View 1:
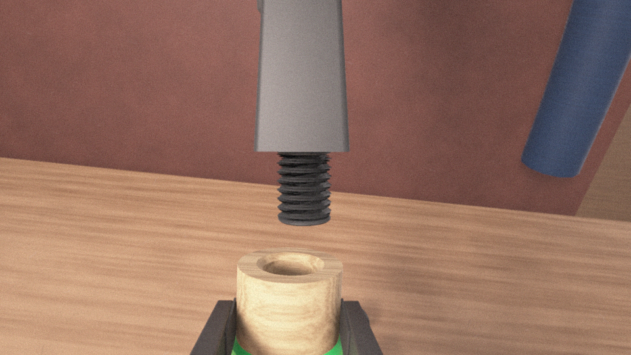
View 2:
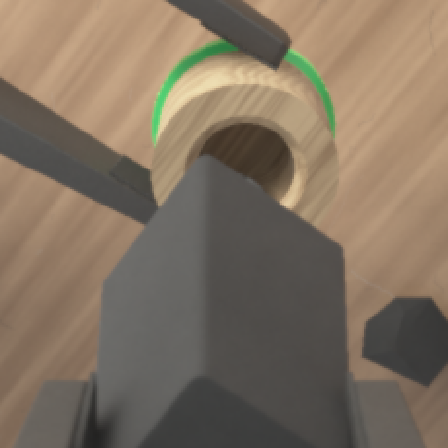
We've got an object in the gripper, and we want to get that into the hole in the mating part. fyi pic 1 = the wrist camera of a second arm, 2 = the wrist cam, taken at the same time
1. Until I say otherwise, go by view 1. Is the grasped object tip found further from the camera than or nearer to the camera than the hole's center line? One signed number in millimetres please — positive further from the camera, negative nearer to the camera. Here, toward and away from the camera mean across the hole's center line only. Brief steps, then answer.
View 1: leading end at [304, 219], hole at [290, 263]
View 2: leading end at [224, 217], hole at [245, 173]
Let g be the gap along the axis, d the offset away from view 1's camera, and s the offset to the right in view 1
s ≈ 3.6 mm
In view 1 it looks 12.5 mm out along the axis: 0.94 g + 0.33 d - 0.01 s = 12.5
In view 2 it looks -3.6 mm across the axis (right is positive): 0.83 d - 0.56 s = -3.6
Solving: g = 14.0 mm, d = -1.9 mm
So: -1.9

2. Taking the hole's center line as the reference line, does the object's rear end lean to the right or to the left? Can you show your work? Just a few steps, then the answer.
Leading end at [304, 219]
50 mm back along its center line: [303, 41]
If it were straight, that would be at [311, 43]
The difference has a component of 8.1 px to the left
At about 3.63 px/mm, that's 8.1 / 3.63 = 2.2 mm
Its rear end leans asin(2.2 / 50) = 3° that way, so its leading end points to the right
So: left

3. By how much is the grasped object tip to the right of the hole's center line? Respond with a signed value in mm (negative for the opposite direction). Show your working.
Leading end at [304, 219], hole at [290, 263]
Gap along the axis ≈ 13.9 mm
Pushed straight in, it lands at [302, 265]
Its miss has a component of 11.9 px to the right
Scale that way ≈ 3.35 px/mm
Offset = 11.9 / 3.35 = 3.6 mm
So: 3.6

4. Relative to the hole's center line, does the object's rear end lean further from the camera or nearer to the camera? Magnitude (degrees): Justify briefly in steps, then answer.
If it were straight, the object would be seen about 77° from end-on
It's seen about 76° from end-on
Its rear end leans 77 - 76 = 1° nearer to the camera, so its leading end points further from the camera
So: 1° nearer
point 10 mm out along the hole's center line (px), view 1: [291, 230]
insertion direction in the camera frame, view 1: [-0.04, 0.99, 0.11]
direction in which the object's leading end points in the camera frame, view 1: [0.00, 0.99, 0.14]
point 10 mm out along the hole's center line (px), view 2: [246, 196]
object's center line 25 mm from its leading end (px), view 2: [223, 283]
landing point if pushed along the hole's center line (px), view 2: [224, 184]

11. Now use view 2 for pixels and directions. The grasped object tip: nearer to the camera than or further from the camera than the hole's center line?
further

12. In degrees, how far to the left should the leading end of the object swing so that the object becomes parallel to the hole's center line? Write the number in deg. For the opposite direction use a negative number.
0
